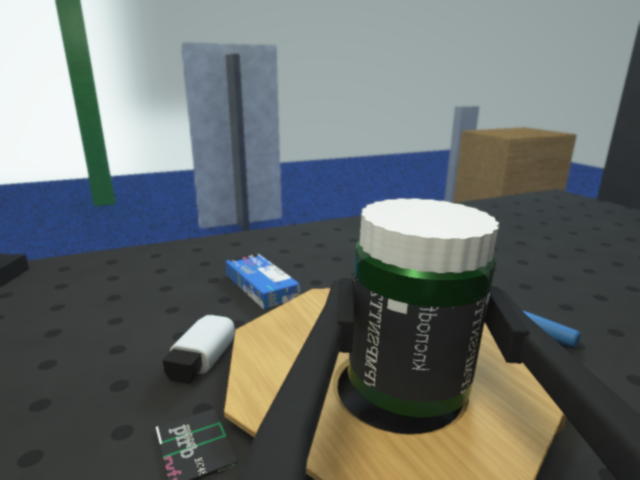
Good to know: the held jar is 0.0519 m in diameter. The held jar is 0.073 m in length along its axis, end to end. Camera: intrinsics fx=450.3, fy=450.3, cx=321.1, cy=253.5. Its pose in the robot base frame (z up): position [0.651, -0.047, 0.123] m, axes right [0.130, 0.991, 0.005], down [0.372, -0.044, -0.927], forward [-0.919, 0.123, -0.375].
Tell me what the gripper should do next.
Shift the held jar 3 mm left and 1 mm closer to the camera. Then guide it straight in.

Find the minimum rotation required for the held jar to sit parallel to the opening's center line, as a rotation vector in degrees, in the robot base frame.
[2, 0, 0]

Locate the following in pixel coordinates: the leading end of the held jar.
[408, 377]

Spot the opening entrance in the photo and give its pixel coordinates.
[399, 385]

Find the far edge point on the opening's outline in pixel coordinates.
[402, 350]

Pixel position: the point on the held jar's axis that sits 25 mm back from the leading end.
[414, 327]

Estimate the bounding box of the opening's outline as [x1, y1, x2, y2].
[337, 350, 463, 431]

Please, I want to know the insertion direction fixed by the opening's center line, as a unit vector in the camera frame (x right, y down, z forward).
[0.00, 0.93, 0.37]

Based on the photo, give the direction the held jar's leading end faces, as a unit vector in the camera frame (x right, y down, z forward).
[-0.03, 0.93, 0.37]

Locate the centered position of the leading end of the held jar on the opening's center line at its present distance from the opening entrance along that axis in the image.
[399, 378]

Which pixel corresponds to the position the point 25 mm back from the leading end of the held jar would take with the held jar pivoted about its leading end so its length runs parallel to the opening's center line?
[412, 327]

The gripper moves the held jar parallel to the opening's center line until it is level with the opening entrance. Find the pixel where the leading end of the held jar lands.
[407, 385]
